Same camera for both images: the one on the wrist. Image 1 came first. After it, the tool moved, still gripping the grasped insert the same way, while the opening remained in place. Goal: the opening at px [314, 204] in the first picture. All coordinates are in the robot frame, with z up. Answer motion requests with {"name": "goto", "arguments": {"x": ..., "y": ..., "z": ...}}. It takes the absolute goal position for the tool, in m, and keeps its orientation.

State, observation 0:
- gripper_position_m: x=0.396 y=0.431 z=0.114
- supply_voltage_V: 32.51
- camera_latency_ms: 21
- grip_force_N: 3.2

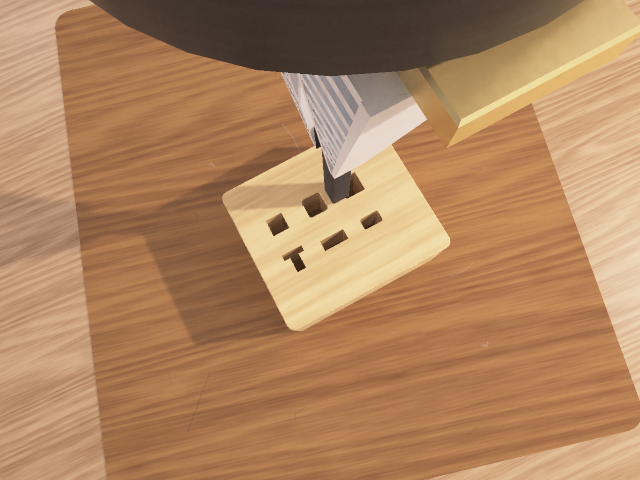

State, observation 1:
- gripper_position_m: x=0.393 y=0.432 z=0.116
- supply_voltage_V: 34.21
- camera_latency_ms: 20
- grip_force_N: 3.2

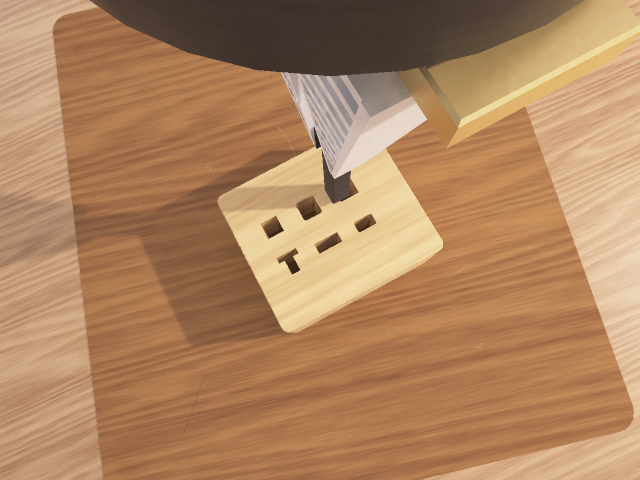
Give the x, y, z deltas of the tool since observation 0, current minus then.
x=-0.003 y=0.001 z=0.002
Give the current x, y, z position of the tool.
x=0.393 y=0.432 z=0.116
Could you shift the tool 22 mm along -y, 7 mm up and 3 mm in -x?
{"name": "goto", "arguments": {"x": 0.390, "y": 0.410, "z": 0.123}}
